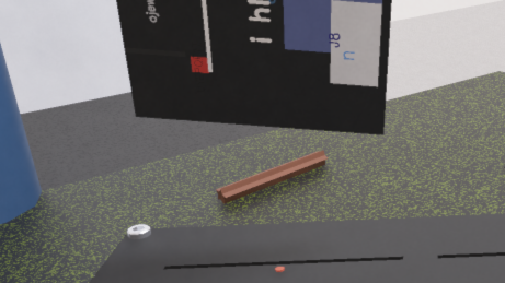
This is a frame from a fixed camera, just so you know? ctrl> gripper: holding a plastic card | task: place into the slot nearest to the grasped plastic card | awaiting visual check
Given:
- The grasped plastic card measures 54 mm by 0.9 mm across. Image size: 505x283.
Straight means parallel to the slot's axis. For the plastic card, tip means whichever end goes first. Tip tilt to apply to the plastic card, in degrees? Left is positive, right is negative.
-5°
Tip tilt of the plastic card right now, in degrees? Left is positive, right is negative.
+5°
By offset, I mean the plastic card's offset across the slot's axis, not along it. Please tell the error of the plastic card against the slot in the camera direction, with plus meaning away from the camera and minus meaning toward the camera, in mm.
+8.6 mm
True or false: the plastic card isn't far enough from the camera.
False
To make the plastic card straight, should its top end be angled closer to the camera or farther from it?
It should be angled farther from the camera.
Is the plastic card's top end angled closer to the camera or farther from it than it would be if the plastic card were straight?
It's angled closer to the camera.
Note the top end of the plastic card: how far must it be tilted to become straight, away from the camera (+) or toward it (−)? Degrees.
18°
